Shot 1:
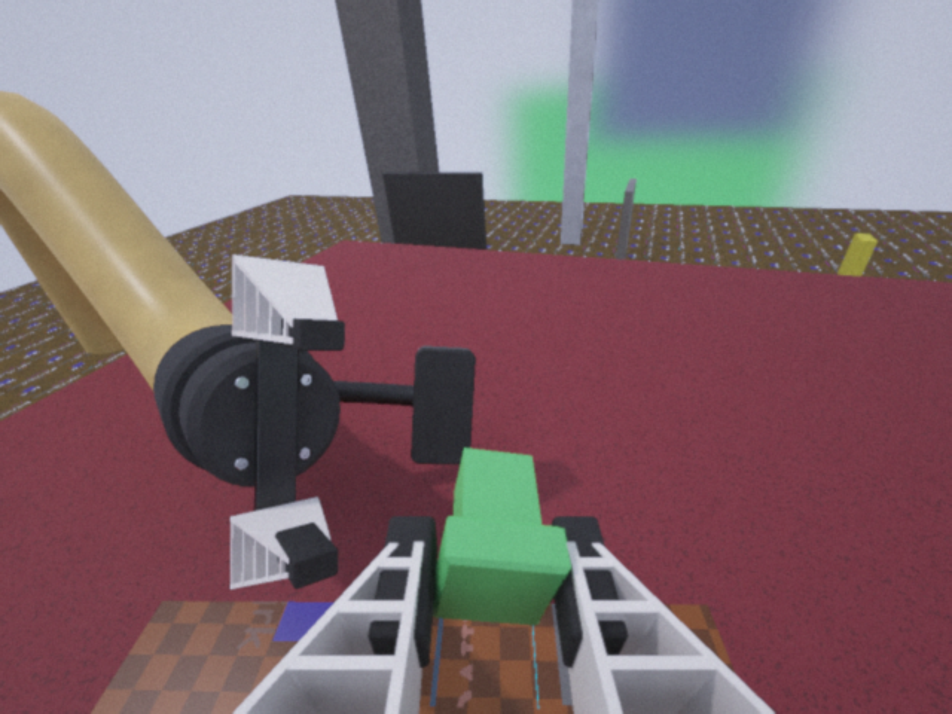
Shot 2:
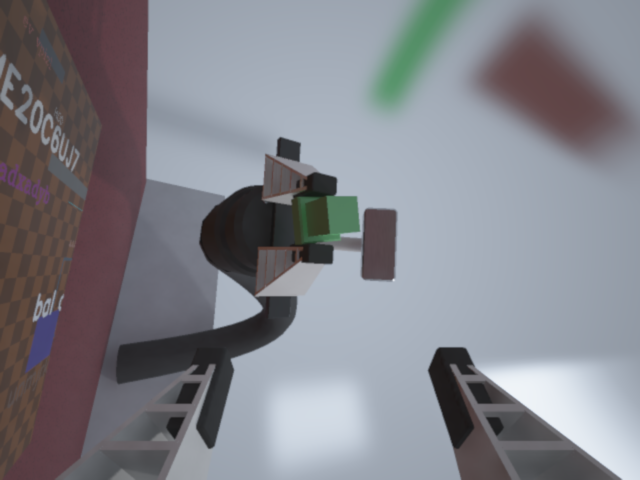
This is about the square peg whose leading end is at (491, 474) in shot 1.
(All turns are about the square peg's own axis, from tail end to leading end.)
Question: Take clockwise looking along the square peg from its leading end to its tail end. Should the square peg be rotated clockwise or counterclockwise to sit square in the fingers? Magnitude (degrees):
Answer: clockwise, 9.7°
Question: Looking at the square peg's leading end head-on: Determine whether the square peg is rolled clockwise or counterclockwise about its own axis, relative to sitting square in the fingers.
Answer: counterclockwise
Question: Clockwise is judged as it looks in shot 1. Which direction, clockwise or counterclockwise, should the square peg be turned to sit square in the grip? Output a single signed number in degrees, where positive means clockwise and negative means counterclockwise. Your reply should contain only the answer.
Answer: -9.7
